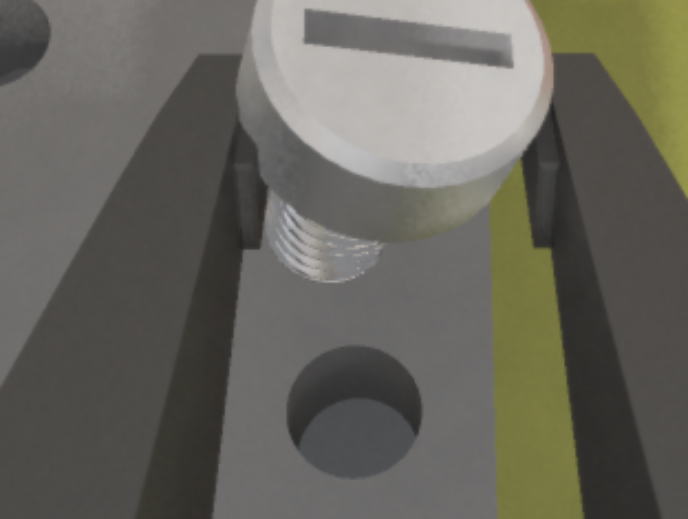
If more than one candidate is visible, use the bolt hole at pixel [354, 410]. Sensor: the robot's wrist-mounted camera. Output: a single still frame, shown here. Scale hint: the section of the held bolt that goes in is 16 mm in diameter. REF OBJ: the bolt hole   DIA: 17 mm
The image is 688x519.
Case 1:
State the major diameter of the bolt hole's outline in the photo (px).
136 px

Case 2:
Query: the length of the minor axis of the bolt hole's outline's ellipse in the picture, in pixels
132 px

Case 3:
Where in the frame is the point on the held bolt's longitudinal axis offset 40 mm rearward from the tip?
[399, 61]

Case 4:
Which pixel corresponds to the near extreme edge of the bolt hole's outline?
[361, 478]

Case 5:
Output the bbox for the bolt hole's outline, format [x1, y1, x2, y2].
[286, 345, 421, 478]

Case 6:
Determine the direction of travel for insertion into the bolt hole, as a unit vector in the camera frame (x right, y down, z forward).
[0.01, 0.51, 0.86]

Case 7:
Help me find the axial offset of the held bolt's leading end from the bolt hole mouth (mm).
11 mm

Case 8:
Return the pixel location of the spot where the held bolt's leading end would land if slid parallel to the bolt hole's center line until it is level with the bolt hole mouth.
[329, 263]

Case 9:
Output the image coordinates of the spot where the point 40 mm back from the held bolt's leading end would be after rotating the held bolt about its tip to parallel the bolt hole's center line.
[305, 52]

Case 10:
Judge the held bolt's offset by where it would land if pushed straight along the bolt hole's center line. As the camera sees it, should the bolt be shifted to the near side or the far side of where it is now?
the near side

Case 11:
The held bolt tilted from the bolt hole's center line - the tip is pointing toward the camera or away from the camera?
Away

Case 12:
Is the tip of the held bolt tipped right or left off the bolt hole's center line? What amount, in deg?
Left, 13°

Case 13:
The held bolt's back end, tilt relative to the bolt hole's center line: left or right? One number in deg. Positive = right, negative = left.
13

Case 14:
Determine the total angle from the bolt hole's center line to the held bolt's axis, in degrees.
14°
